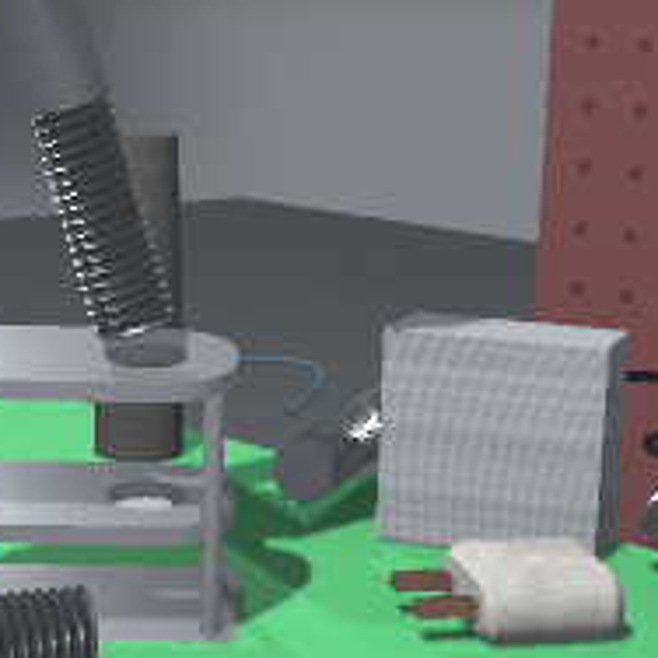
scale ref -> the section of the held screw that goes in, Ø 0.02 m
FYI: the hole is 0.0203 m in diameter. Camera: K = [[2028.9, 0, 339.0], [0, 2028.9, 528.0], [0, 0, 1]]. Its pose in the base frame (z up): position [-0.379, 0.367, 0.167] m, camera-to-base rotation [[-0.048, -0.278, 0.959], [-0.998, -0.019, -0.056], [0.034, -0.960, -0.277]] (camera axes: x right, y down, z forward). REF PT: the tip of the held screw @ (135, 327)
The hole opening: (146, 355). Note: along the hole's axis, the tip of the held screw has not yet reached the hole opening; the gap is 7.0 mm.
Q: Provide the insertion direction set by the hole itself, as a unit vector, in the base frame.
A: [0.10, 0.00, -0.99]
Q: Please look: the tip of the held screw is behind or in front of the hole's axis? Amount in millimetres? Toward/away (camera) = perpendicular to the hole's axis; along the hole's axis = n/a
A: Can't tell exactly from this view: probably between 4.0 mm in front and 9.0 mm behind. A closer look or another angle would help.
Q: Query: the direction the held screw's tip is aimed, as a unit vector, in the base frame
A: [0.06, -0.28, -0.96]
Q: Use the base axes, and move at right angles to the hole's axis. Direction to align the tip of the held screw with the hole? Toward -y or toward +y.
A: -y
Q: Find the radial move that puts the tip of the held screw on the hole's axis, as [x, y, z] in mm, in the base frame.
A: [-0.4, -2.7, 0.0]
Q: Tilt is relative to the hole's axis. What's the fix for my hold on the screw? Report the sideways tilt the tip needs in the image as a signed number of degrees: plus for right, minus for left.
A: -16.2°
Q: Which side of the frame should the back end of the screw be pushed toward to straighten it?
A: Right
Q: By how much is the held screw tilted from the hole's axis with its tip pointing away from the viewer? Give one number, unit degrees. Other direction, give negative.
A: -3.1
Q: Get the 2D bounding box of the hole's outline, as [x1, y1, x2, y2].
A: [105, 343, 188, 368]
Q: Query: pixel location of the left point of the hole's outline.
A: (105, 355)
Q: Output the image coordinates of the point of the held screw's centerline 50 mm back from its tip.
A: (76, 127)
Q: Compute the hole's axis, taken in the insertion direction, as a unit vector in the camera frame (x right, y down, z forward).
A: [-0.04, 0.93, 0.38]
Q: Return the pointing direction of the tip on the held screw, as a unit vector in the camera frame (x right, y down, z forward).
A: [0.24, 0.91, 0.34]
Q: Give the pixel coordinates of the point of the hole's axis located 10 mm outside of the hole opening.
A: (147, 316)
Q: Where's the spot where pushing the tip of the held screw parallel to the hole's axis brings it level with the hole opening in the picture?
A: (135, 354)
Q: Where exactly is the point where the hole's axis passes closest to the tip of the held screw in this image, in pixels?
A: (147, 328)
